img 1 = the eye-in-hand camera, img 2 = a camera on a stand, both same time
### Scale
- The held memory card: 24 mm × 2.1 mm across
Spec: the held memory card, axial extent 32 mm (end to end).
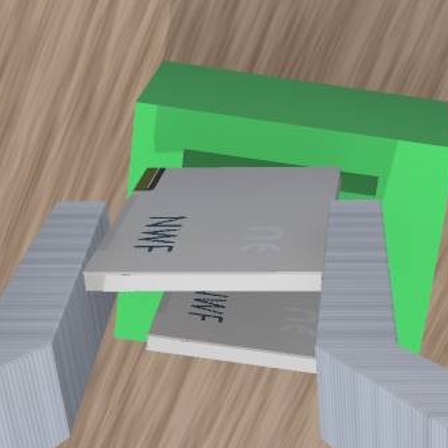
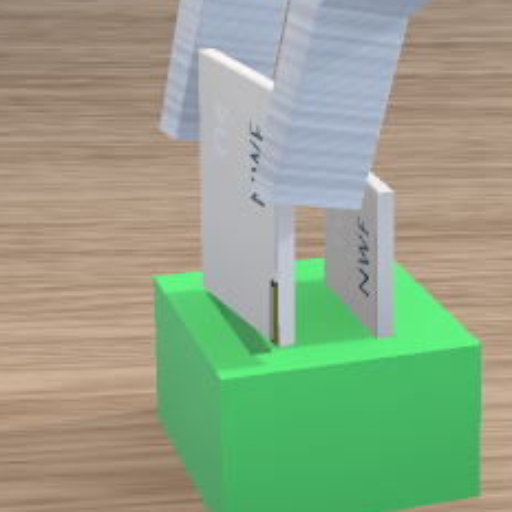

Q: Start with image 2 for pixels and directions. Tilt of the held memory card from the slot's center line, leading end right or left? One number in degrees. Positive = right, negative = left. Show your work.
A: Leading end at (246, 315)
30 mm back along its center line: (244, 85)
If it were straight, that would be at (242, 84)
The difference has a component of 1.9 px right
At about 8.39 px/mm, that's 1.9 / 8.39 = 0.2 mm
Its back end leans asin(0.2 / 30) = 0° that way
=> 0
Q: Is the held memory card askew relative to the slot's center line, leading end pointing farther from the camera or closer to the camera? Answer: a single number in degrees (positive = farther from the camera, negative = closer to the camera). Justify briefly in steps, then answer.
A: Leading end at (246, 315)
30 mm back along its center line: (244, 85)
If it were straight, that would be at (242, 84)
The difference has a component of 1.3 px closer to the camera
At about 1.85 px/mm, that's 1.3 / 1.85 = 0.7 mm
Its back end leans asin(0.7 / 30) = 1° that way, so its leading end points farther from the camera
=> 1
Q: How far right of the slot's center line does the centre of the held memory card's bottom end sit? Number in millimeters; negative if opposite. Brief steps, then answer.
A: Leading end at (246, 315), slot at (238, 321)
Gap along the axis ≈ 2.2 mm
Pushed straight in, it lands at (247, 332)
Its miss has a component of 8.8 px right
Scale that way ≈ 8.06 px/mm
Offset = 8.8 / 8.06 = 1.1 mm
=> 1.1
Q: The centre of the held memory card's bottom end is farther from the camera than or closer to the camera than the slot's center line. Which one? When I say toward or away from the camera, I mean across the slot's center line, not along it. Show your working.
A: Image 2: leading end at (246, 315), slot at (238, 321)
Image 1: leading end at (244, 174), slot at (280, 172)
Let g be the gap along the axis, d the offset away from image 2's camera, and s the offset to the right in image 2
s ≈ 1.1 mm
In image 2 it looks 0.7 mm out along the axis: 0.94 g + 0.34 d = 0.7
In image 1 it looks -4.3 mm across the axis (right is positive): 0.99 d - 0.14 s = -4.3
Solving: g = 2.3 mm, d = -4.2 mm
=> Closer
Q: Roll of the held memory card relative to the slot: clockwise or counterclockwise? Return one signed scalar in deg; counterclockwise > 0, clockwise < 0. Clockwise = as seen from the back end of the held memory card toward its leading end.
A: 10
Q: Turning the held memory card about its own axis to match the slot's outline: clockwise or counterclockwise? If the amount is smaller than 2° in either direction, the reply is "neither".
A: Clockwise
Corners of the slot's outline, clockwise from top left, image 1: (183, 148), (378, 176), (375, 196), (181, 168)
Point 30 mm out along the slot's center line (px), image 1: (257, 270)
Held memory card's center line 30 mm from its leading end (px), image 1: (205, 274)
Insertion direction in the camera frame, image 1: [0.02, -0.33, 0.95]
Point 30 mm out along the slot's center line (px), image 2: (233, 94)
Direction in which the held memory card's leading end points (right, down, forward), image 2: [-0.05, 0.97, 0.25]
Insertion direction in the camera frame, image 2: [-0.04, 0.97, 0.23]
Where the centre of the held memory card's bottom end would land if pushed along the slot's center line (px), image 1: (245, 168)
